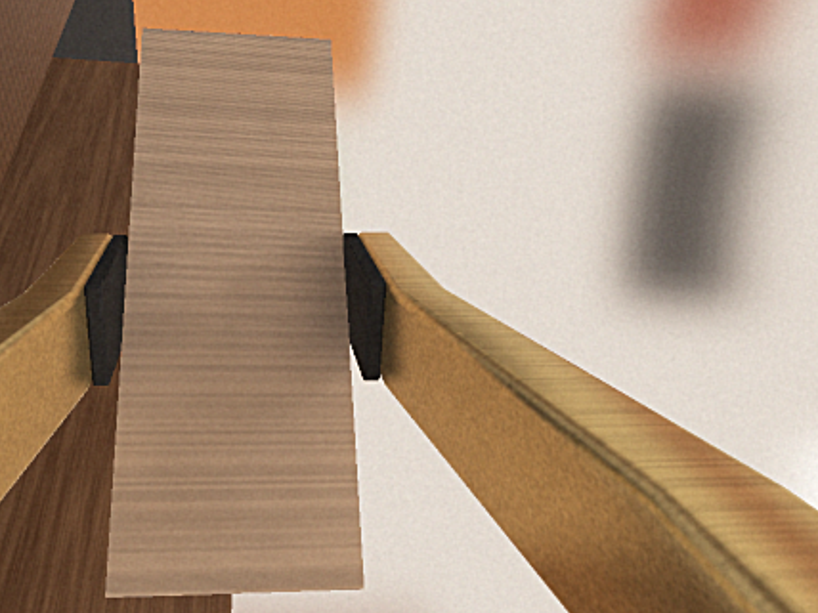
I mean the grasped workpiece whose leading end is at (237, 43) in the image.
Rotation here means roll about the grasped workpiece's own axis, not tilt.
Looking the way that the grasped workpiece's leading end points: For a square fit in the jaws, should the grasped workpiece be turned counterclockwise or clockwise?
Counterclockwise
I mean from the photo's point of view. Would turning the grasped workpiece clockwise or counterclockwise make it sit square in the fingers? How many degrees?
4.4° counterclockwise
